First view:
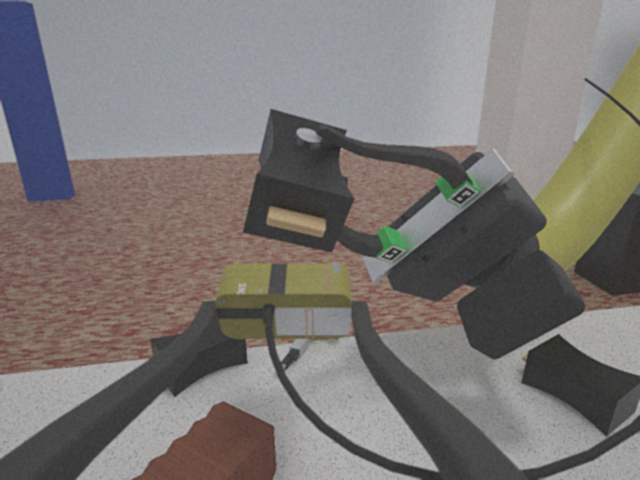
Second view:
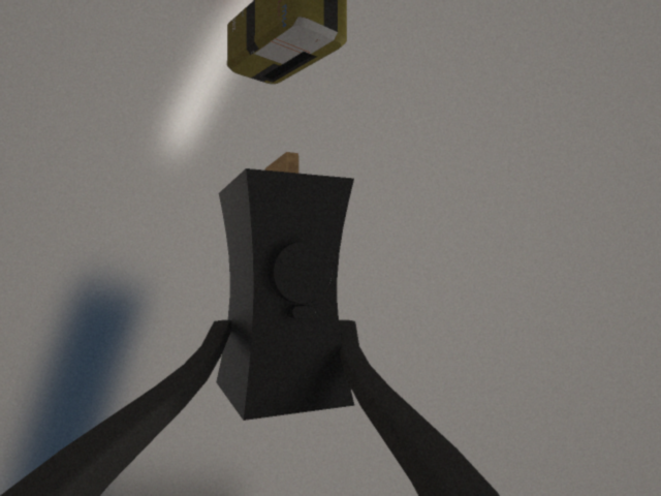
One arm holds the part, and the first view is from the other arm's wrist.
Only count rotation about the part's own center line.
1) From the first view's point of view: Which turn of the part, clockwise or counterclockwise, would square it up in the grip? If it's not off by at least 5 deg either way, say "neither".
Clockwise

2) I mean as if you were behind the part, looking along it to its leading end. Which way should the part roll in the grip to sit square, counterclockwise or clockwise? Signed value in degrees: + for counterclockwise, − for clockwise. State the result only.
+22
